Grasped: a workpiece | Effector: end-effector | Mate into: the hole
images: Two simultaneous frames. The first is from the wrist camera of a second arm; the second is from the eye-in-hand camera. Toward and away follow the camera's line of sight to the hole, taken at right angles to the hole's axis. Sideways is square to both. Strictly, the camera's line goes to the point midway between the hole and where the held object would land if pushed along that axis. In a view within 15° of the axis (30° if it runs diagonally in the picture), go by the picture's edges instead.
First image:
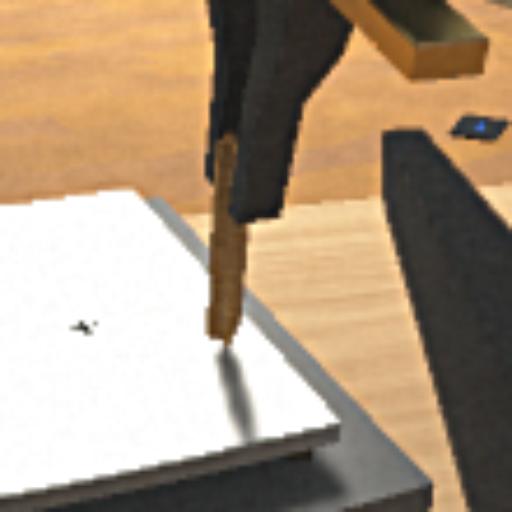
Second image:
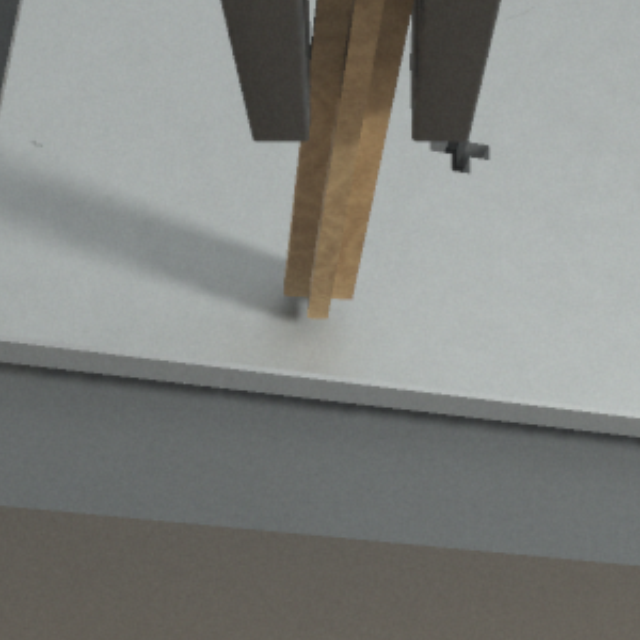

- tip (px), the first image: [222, 336]
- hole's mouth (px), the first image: [84, 326]
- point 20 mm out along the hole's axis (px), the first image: [80, 240]
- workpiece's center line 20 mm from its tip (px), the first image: [228, 253]
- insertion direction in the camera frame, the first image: [0.00, 0.95, 0.32]
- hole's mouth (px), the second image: [459, 147]
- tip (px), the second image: [317, 291]
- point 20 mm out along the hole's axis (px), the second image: [519, 26]
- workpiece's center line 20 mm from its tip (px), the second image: [337, 170]
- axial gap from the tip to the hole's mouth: 1.7 mm
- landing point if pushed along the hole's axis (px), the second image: [314, 300]
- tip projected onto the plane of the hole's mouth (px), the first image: [222, 344]
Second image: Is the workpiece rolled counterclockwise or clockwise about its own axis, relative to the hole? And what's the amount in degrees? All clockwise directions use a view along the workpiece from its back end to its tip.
0°
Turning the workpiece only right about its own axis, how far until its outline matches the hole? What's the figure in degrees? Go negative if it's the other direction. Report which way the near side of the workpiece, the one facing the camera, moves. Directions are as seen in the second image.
0
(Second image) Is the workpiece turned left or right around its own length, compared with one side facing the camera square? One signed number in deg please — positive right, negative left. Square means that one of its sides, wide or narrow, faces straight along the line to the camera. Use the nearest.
7
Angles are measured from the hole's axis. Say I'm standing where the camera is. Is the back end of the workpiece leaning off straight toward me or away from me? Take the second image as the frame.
Toward
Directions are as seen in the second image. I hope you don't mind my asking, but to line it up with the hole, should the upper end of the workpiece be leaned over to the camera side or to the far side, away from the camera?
Far side
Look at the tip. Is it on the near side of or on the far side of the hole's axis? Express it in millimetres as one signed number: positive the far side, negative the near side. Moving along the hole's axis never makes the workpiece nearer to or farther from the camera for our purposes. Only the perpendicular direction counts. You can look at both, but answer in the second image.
-28.5
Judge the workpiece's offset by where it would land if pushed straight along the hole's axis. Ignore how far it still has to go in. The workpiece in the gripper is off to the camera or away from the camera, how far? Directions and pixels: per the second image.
To the camera, 28.5 mm.
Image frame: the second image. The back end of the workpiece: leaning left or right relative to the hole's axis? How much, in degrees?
7° left
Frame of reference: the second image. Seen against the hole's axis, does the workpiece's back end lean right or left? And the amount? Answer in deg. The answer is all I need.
7° left
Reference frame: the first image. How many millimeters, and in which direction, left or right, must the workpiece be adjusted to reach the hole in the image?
28.3 mm, left
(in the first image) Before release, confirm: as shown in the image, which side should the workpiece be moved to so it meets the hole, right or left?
Left
